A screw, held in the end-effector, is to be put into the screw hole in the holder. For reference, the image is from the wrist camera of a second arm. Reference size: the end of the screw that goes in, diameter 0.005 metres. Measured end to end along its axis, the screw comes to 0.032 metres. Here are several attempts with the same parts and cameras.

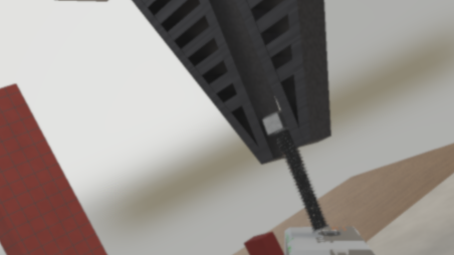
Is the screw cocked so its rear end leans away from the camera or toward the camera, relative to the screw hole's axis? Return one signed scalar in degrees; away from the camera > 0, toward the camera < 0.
9

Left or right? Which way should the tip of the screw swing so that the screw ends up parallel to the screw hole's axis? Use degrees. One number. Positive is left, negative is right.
21

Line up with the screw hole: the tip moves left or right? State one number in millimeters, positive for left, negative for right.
-2

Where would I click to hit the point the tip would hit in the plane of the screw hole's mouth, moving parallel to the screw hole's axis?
[321, 235]

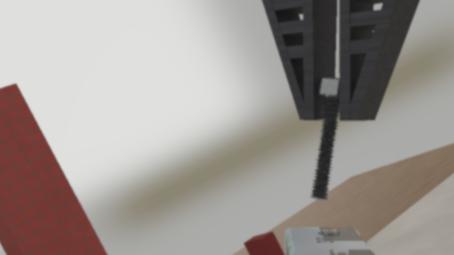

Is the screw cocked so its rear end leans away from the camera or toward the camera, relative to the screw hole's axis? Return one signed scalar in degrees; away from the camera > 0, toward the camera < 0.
5

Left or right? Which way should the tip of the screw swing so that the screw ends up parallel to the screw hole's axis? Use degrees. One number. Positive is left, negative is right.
-8

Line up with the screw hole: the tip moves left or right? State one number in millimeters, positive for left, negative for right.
-3

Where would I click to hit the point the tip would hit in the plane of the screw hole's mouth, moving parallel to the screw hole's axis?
[318, 228]

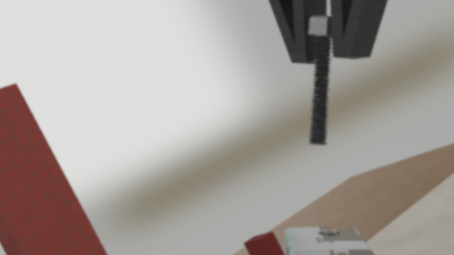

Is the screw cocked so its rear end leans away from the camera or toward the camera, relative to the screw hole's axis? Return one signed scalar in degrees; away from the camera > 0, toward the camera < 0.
-3

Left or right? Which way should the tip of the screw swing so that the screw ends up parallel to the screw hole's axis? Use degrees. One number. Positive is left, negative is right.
-3

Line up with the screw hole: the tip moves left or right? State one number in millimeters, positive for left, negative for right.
-3

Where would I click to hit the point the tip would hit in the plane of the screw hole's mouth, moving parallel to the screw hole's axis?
[317, 231]

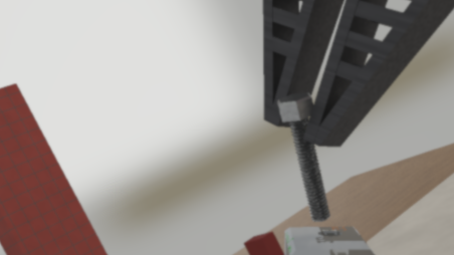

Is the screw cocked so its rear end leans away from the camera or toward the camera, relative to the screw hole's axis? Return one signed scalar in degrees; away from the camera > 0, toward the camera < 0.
-15

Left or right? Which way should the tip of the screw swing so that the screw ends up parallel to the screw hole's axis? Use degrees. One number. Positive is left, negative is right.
11

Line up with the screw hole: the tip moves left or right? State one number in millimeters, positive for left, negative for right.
-2

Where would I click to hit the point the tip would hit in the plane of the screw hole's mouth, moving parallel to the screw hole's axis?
[321, 236]

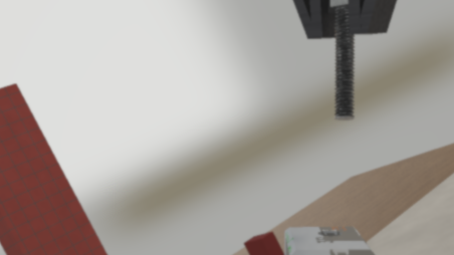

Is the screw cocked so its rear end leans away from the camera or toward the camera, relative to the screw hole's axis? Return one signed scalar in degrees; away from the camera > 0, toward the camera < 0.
11

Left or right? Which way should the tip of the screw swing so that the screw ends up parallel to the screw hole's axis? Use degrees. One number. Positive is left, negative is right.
0

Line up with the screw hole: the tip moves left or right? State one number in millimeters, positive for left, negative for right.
3

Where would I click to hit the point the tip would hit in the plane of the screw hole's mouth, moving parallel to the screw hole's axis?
[343, 235]
